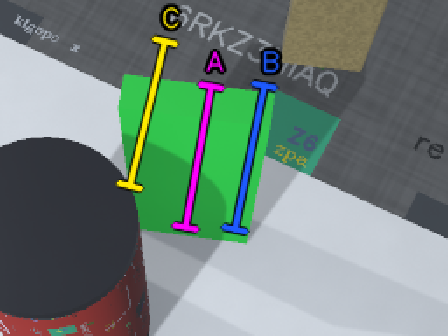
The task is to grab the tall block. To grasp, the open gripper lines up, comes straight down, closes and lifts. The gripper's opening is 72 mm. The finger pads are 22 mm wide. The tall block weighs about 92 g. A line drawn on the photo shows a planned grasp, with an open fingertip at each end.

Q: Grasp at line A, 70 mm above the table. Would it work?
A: Yes.
